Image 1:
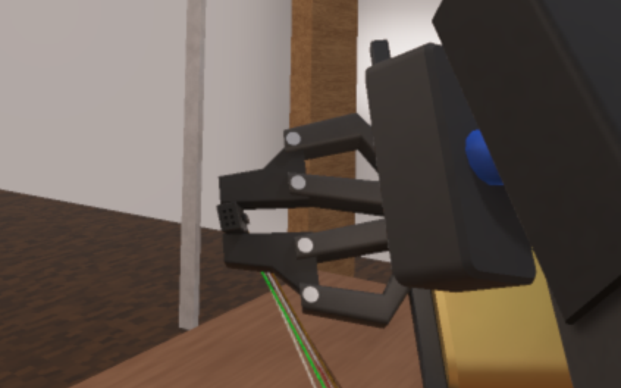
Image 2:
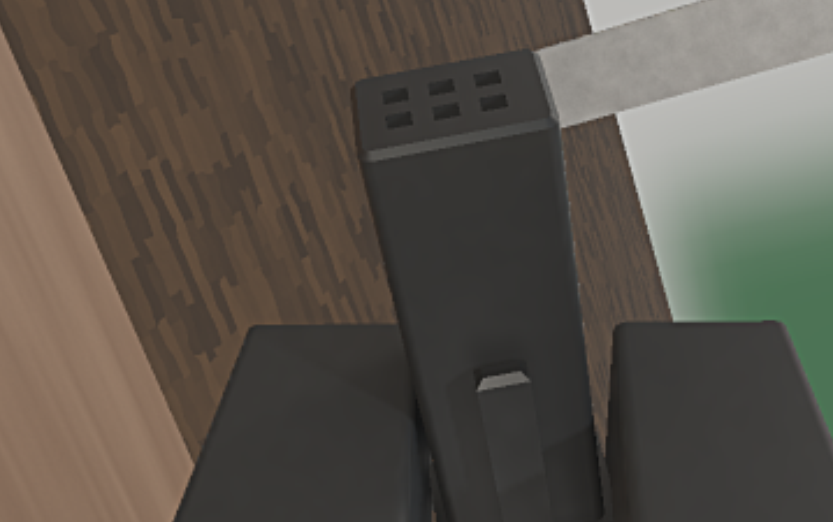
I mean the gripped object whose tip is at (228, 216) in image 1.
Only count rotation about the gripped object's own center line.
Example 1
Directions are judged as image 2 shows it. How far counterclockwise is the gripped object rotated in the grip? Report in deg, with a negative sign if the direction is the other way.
8

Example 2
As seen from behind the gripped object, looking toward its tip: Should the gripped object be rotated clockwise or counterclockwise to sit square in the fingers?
counterclockwise

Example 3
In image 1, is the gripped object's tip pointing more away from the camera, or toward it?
toward
